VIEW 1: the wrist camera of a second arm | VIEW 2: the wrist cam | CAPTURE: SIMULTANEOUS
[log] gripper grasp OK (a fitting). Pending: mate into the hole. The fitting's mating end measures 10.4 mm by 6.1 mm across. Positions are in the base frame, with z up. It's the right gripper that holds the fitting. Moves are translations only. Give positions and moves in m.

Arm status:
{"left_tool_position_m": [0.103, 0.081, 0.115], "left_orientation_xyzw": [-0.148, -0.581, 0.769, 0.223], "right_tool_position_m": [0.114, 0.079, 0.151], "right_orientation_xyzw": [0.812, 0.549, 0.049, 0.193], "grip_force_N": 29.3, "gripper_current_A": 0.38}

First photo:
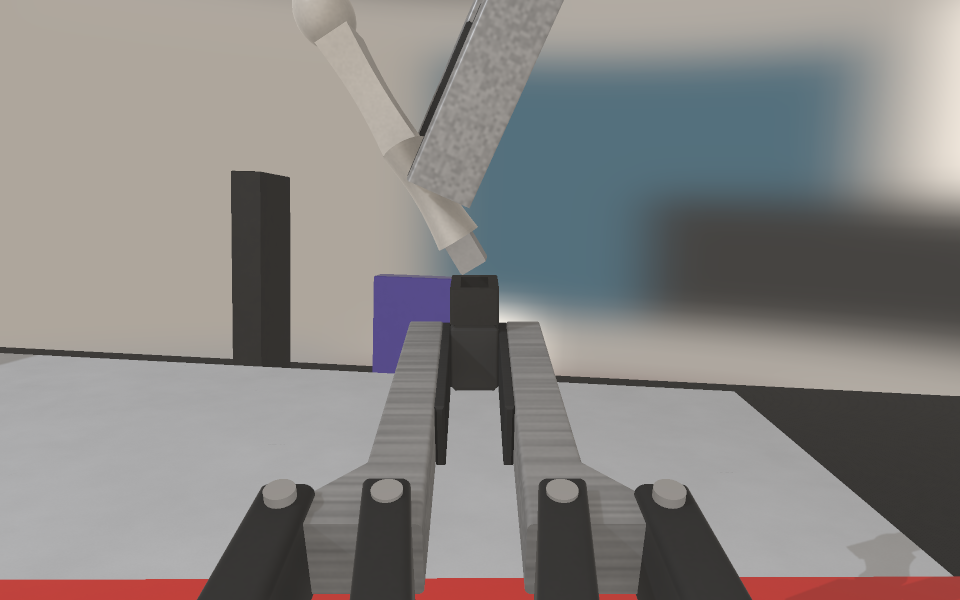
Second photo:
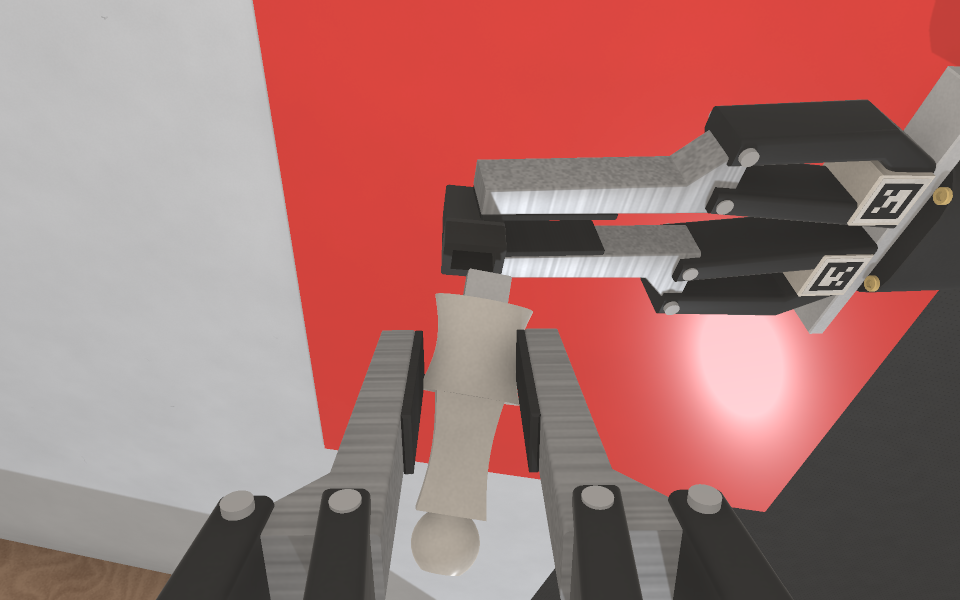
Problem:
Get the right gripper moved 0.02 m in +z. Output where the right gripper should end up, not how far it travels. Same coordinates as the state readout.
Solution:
[0.114, 0.079, 0.171]
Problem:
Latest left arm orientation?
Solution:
[-0.148, -0.581, 0.769, 0.223]
